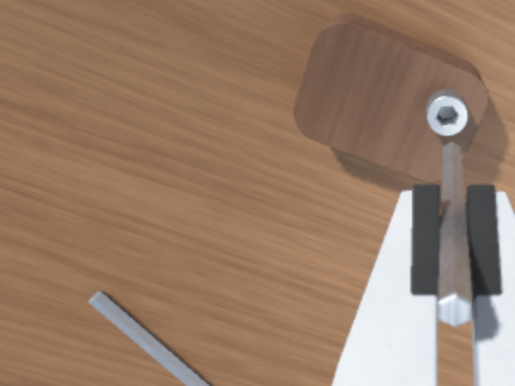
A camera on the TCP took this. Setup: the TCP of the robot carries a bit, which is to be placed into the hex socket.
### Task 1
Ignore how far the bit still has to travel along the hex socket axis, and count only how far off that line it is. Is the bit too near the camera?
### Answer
No

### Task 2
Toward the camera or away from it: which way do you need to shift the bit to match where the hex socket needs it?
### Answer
Toward

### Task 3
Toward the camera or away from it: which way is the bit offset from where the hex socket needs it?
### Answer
Away

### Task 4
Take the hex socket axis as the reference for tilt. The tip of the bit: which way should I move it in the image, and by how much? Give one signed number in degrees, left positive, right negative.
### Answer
2°

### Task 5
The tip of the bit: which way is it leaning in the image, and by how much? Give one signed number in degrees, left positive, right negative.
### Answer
-2°

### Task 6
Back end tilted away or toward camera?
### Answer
toward

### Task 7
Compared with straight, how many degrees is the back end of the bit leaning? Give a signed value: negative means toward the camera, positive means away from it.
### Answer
-6°

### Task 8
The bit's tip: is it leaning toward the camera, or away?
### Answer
away

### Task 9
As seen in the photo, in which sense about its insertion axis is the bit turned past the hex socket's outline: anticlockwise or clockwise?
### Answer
anticlockwise

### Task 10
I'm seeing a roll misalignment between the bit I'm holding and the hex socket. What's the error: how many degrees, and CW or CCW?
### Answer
22° CCW

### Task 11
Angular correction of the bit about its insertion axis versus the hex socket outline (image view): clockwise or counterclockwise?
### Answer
clockwise
